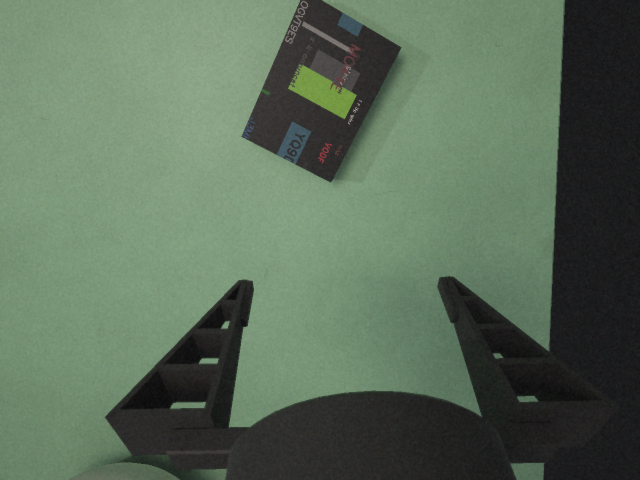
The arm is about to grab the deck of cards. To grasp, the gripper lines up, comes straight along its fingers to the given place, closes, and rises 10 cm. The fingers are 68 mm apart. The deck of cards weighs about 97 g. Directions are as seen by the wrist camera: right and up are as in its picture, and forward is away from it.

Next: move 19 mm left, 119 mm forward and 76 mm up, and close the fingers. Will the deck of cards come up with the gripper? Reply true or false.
false
